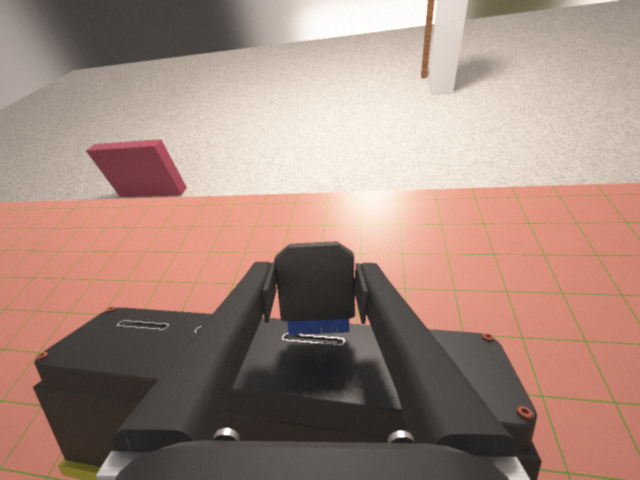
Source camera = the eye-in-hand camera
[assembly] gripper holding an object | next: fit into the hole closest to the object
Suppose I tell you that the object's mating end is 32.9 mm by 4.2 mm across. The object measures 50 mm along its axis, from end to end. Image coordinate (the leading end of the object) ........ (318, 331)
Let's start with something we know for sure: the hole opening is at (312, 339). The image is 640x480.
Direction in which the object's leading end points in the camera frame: [0.06, 0.94, 0.33]
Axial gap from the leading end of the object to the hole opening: 5.6 mm
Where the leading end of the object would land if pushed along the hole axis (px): (319, 340)
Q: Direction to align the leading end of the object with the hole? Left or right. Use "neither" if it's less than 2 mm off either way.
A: Left
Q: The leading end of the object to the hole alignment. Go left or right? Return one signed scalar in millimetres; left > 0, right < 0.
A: 3.5
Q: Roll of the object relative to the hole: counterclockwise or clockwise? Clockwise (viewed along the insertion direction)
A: Counterclockwise
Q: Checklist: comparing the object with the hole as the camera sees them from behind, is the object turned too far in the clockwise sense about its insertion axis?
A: No
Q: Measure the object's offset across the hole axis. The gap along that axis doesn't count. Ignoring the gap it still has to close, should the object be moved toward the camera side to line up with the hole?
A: No
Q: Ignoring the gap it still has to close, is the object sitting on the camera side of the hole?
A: Yes
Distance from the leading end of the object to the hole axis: 3.9 mm
